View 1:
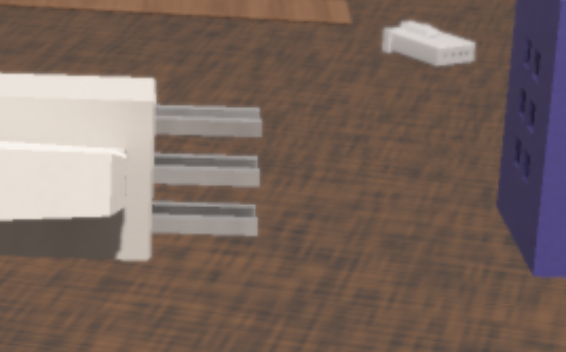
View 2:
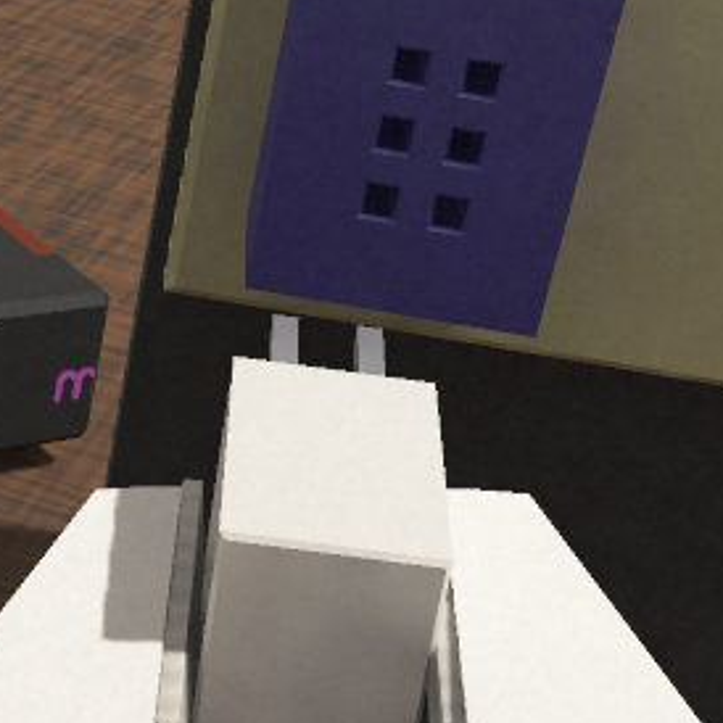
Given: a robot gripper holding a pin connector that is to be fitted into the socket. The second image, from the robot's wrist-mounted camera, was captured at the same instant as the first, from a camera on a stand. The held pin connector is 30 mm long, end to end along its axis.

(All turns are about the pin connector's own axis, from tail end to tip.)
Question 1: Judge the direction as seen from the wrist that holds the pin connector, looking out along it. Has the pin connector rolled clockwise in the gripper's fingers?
Yes

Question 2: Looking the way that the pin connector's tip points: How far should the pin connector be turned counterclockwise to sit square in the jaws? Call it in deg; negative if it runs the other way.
8
